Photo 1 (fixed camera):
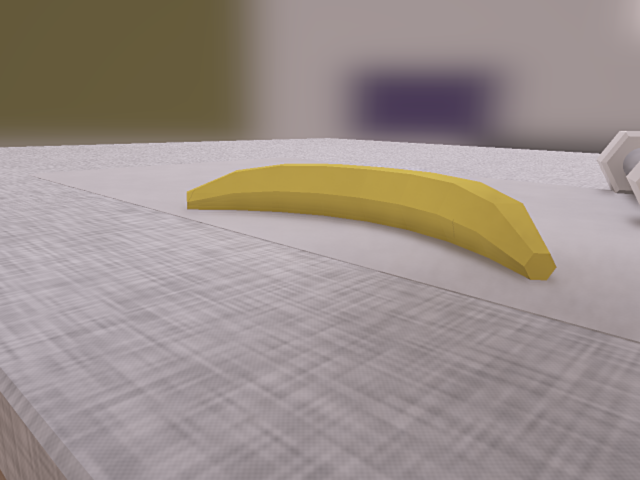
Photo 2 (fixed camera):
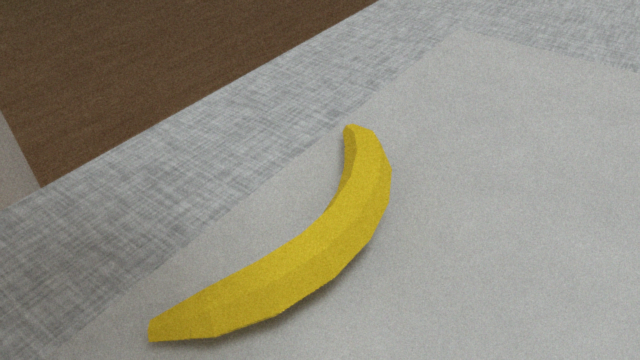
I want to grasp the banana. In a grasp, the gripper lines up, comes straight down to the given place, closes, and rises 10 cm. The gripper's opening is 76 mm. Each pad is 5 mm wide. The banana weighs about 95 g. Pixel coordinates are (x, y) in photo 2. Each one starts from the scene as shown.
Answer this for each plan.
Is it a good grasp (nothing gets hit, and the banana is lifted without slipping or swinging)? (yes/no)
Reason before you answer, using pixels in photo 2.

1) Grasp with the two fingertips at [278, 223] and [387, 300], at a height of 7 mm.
Way in: clear.
The fingers overlap it by 20 mm from their tips.
Width at the pads: 30 mm
Once gripped, the pads press on it about 5° from head-on.
Weight: about 95 g
Center of mass: [325, 221], 19 mm horizontally from the middle of where it's gripped
The pads can hold that.
Answer: yes

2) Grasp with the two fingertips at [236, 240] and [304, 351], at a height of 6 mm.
Way in: clear.
The fingers overlap it by 20 mm from their tips.
Width at the pads: 29 mm
Once gripped, the pads press on it head-on.
Weight: about 95 g
Center of mass: [325, 221], 53 mm horizontally from the middle of where it's gripped
The pads can hold that.
Answer: yes

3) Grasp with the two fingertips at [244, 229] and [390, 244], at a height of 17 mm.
Way in: clear.
The fingers overlap it by 9 mm from their tips.
They meet a corner or a slope.
That's too steep for friction to hold.
Answer: no

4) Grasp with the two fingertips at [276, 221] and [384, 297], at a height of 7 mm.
Way in: clear.
The fingers overlap it by 20 mm from their tips.
Width at the pads: 30 mm
Once gripped, the pads press on it about 5° from head-on.
Weight: about 95 g
Center of mass: [325, 221], 18 mm horizontally from the middle of where it's gripped
The pads can hold that.
Answer: yes

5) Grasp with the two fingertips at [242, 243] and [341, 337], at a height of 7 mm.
Way in: clear.
The fingers overlap it by 19 mm from their tips.
Width at the pads: 29 mm
Once gripped, the pads press on it head-on.
Weight: about 95 g
Center of mass: [325, 221], 43 mm horizontally from the middle of where it's gripped
The pads can hold that.
Answer: yes
